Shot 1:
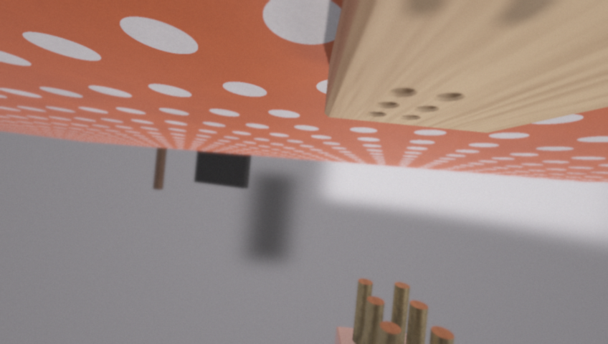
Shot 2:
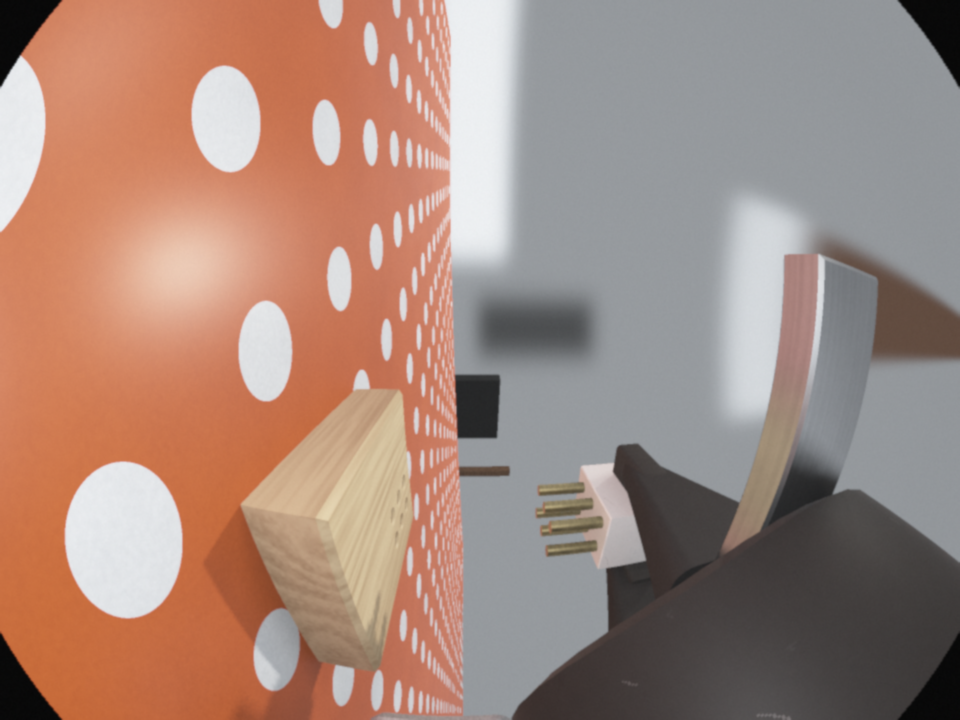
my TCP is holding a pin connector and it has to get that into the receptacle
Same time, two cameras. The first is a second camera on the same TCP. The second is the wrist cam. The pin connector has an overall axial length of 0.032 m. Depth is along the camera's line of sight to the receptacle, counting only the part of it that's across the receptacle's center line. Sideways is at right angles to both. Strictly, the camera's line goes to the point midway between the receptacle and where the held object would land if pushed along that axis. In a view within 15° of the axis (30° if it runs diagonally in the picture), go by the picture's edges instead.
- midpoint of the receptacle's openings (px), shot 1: (406, 107)
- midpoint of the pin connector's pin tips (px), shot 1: (397, 302)
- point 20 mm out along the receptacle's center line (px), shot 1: (397, 205)
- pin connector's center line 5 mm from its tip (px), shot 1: (394, 329)
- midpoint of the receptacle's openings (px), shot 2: (400, 510)
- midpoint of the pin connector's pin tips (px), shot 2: (542, 519)
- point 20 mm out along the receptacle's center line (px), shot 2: (474, 511)
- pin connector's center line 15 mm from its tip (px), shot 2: (596, 514)
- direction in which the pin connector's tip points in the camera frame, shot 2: [-1.00, 0.00, -0.02]
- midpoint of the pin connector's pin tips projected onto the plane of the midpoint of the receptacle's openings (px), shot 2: (397, 520)
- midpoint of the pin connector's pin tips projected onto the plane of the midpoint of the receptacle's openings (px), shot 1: (417, 100)
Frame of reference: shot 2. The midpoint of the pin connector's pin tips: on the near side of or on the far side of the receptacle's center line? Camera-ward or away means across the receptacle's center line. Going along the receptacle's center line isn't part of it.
near side
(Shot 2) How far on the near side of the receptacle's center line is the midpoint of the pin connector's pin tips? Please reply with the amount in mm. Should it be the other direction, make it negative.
3.6
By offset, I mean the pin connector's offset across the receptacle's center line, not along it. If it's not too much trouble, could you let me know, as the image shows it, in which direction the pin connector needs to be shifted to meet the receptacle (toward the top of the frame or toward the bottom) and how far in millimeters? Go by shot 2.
Toward the top of the frame, 2.8 mm
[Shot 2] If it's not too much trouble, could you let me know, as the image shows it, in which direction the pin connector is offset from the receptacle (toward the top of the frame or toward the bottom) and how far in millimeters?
Toward the bottom of the frame, 2.8 mm
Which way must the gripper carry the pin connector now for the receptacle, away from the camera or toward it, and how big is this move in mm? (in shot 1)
Away from the camera, 4.2 mm.
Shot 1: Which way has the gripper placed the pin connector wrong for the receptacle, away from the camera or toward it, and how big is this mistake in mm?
Toward the camera, 4.2 mm.
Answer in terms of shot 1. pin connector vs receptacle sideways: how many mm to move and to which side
1.8 mm, left
